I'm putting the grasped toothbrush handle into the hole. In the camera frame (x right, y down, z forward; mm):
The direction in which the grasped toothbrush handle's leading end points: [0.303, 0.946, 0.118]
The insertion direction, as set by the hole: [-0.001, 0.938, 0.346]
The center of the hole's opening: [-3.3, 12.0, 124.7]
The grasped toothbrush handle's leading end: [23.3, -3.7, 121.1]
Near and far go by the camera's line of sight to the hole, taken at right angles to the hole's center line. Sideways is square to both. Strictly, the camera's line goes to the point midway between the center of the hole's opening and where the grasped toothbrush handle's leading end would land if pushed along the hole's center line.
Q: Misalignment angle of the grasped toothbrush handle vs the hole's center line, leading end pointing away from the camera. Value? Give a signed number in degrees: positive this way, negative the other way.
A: -12
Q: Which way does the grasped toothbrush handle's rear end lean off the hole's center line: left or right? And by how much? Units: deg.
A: Left, 19°
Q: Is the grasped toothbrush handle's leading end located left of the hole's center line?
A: No
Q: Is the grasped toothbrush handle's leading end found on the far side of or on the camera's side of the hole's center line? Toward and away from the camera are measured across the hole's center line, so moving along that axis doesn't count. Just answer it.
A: Far side
